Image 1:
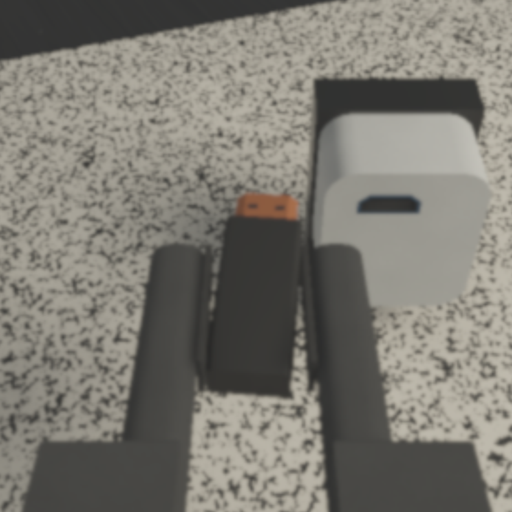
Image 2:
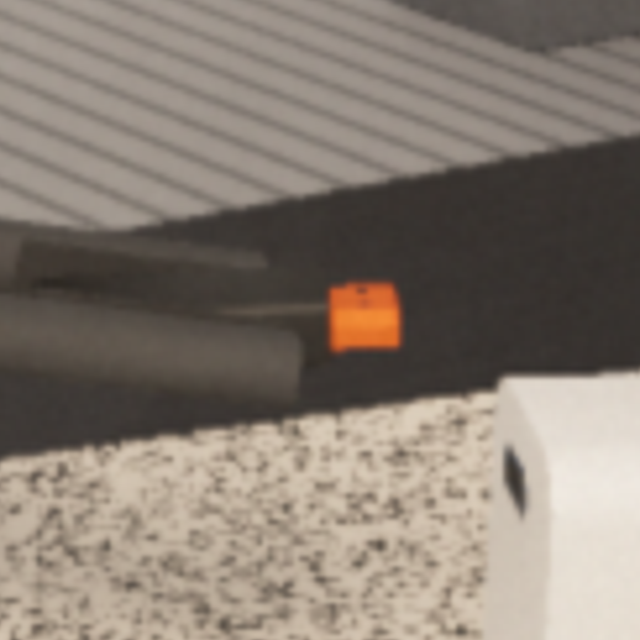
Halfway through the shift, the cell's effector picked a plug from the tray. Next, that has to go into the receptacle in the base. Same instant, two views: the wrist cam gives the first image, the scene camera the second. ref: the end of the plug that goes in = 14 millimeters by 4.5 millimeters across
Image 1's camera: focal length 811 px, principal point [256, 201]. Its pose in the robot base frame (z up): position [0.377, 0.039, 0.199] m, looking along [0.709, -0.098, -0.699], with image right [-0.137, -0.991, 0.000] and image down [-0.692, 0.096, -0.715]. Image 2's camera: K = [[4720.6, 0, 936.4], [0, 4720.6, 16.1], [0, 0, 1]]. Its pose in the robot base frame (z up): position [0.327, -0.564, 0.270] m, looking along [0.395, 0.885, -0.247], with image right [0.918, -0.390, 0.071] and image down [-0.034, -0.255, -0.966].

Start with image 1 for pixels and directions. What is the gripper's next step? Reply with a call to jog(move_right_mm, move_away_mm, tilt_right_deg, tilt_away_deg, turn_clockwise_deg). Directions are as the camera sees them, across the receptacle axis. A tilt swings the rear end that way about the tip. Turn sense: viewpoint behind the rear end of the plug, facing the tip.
jog(29.1, 16.7, 5, -3, 0)
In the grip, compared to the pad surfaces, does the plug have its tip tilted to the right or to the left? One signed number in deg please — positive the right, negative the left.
+5
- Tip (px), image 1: [267, 199]
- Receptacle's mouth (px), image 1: [389, 204]
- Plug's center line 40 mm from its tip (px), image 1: [252, 347]
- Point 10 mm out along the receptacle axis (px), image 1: [394, 233]
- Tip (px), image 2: [395, 312]
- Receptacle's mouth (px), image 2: [515, 478]
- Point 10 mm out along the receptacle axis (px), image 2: [439, 480]
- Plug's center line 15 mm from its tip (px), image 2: [283, 317]
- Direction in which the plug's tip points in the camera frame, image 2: [0.98, -0.03, 0.17]
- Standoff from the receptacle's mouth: 11.3 mm
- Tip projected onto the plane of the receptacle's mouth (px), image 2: [479, 311]
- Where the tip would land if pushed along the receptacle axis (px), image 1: [267, 167]
